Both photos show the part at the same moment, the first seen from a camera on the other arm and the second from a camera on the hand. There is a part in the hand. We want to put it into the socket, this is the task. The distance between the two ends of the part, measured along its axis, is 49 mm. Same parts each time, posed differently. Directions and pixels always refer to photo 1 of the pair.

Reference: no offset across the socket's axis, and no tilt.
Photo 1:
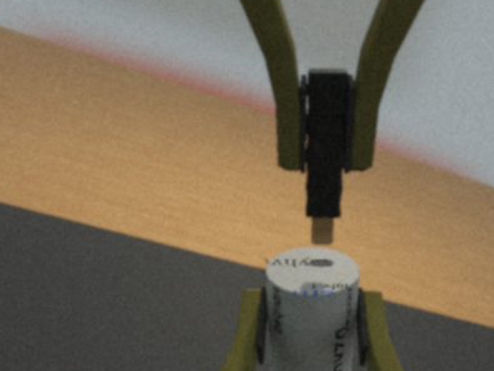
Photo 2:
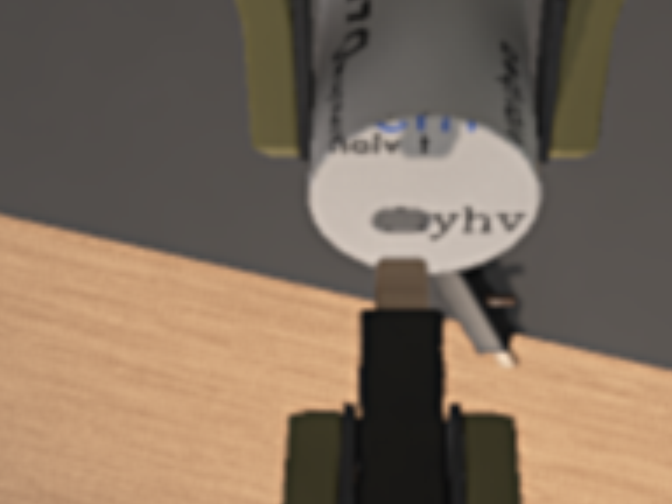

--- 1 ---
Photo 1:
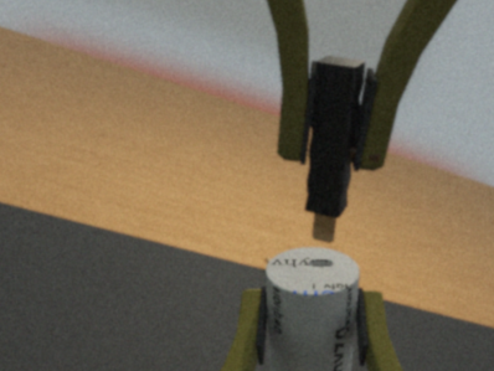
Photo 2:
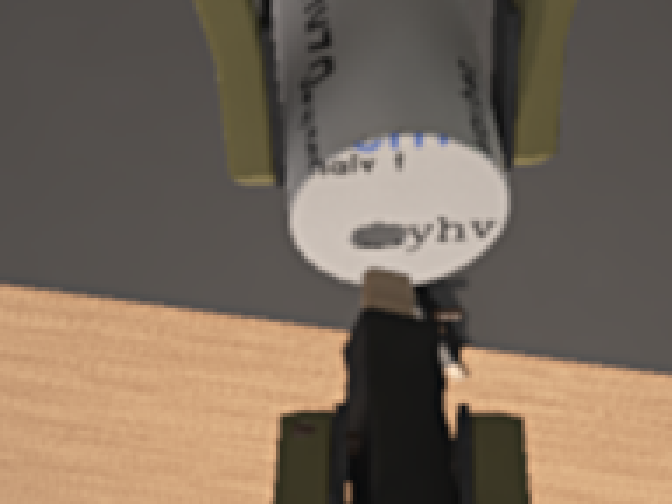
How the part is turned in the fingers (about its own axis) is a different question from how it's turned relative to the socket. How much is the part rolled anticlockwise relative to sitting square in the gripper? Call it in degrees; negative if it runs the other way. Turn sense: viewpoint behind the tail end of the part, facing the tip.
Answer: -20
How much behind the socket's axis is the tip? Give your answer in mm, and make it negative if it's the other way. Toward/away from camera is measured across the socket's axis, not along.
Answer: -4
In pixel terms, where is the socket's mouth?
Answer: [321, 263]
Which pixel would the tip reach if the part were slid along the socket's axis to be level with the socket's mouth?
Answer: [321, 268]

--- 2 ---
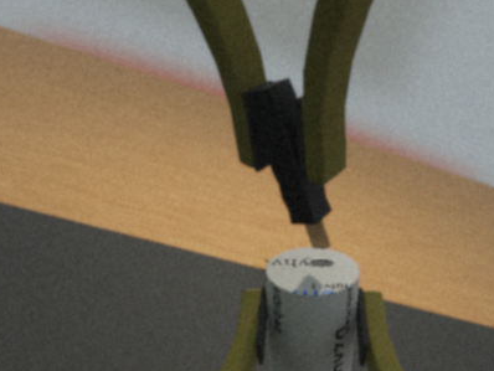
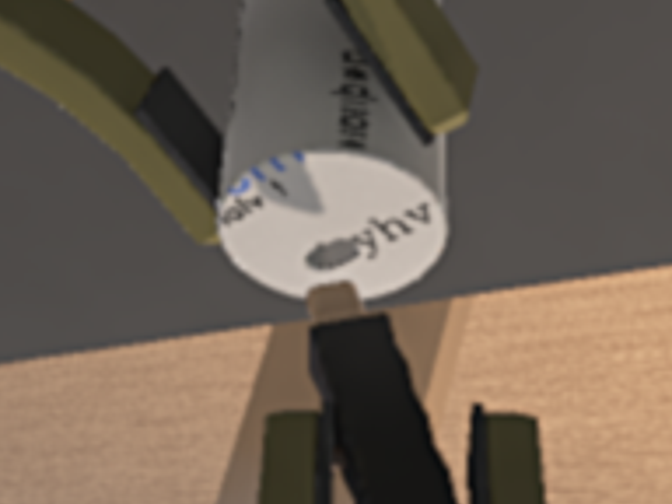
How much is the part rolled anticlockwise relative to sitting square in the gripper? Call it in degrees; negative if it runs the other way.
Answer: -1
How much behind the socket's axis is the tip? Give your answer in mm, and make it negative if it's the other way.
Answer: 0
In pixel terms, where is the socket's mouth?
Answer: [321, 263]
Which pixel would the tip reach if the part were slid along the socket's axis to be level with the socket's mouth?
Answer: [320, 263]

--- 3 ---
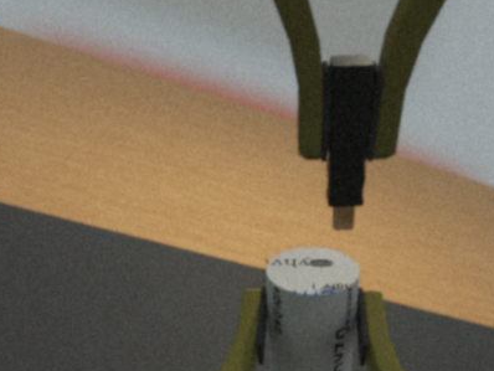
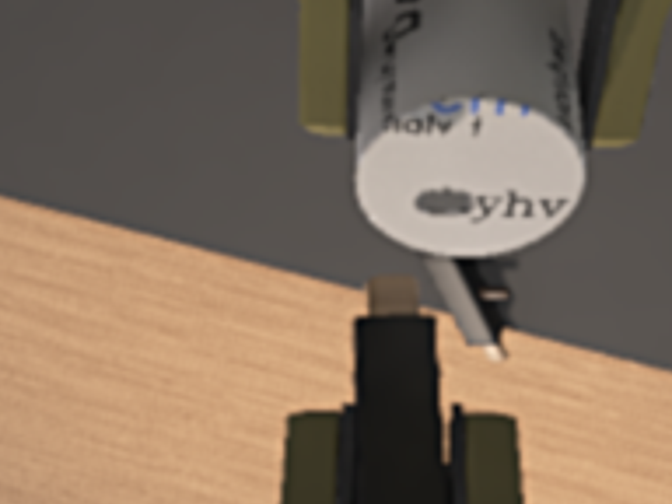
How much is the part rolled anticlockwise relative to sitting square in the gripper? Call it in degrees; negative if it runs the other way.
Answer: 0
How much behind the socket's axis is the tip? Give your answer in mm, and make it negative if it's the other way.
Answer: 5
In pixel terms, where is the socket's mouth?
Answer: [321, 263]
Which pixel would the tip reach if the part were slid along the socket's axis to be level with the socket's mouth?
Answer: [341, 257]

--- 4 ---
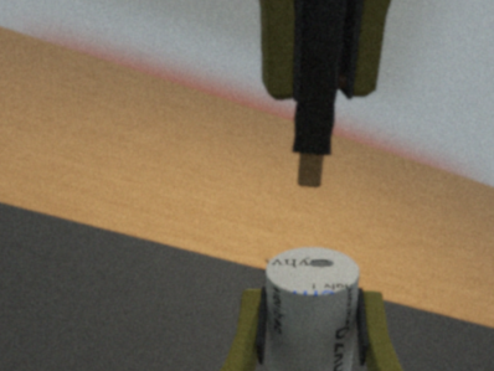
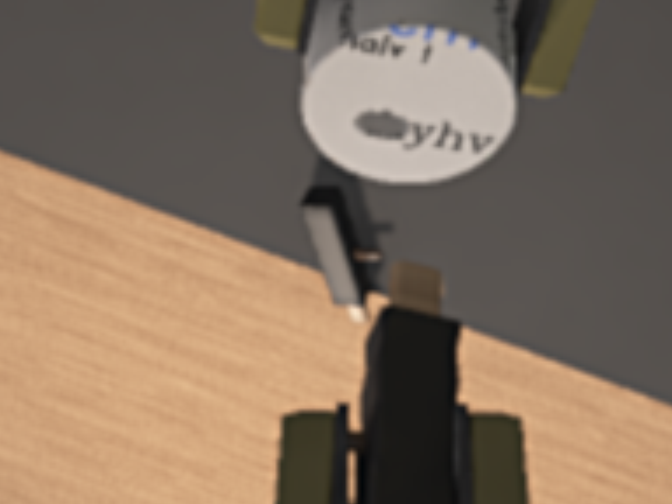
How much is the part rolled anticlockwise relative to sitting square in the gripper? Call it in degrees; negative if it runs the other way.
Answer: -16
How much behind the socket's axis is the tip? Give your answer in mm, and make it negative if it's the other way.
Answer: -2
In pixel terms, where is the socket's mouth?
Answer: [321, 263]
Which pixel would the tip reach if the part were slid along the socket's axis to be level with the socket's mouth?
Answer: [307, 265]
